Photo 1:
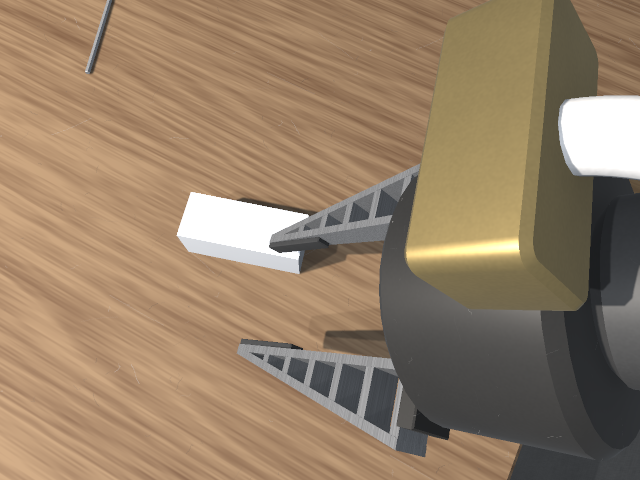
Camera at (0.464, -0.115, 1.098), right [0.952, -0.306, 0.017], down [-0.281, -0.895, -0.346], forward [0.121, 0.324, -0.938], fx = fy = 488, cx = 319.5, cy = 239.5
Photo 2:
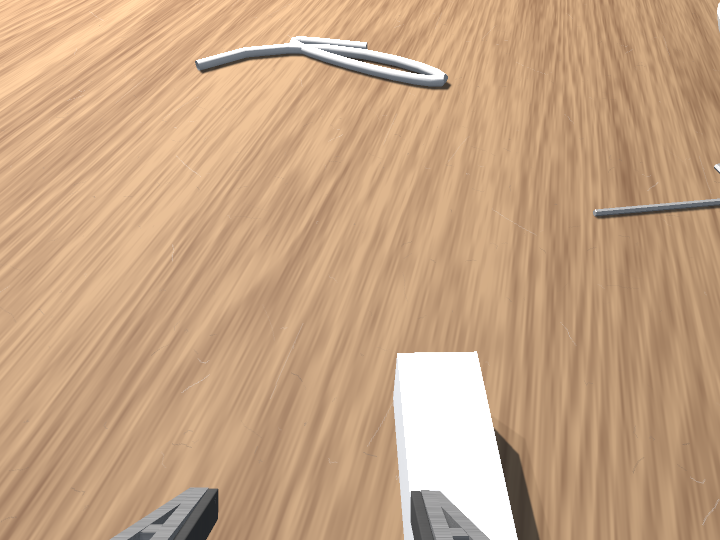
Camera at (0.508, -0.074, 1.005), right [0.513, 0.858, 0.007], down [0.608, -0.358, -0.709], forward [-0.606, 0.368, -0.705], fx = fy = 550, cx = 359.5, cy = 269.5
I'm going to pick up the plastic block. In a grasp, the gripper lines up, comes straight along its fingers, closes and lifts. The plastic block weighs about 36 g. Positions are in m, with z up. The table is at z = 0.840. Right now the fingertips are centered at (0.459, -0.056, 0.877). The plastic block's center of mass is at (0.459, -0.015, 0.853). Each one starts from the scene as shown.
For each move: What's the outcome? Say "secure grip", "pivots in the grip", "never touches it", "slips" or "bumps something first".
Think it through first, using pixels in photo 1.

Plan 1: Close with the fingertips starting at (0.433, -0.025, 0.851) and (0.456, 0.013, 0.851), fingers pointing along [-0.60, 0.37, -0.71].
Open fingertips: (203, 265) and (228, 192)
Their height above the table: 0.011 m
Way in: clear.
The fingers overlap it by 0.025 m from their tips.
Width at the pads: 0.024 m
Once gripped, the pads press on it head-on.
Weight: about 36 g
Center of mass: (246, 233)
The pads can hold that.
Answer: secure grip

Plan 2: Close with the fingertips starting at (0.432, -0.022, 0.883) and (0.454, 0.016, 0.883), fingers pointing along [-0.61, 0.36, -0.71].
Open fingertips: (185, 240) and (212, 159)
Their height above the table: 0.043 m
Way in: clear.
Between the pads: nothing. They close 0.021 m to the side of it.
Answer: never touches it

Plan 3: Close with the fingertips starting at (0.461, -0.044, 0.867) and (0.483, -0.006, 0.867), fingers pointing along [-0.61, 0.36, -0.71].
Open fingertips: (260, 274) and (281, 195)
Their height above the table: 0.027 m
Way in: clear.
The fingers overlap it by 0.002 m from their tips.
Width at the pads: 0.024 m
Once gripped, the pads press on it head-on.
Weight: about 36 g
Center of mass: (246, 233)
The pads can hold that.
Answer: secure grip
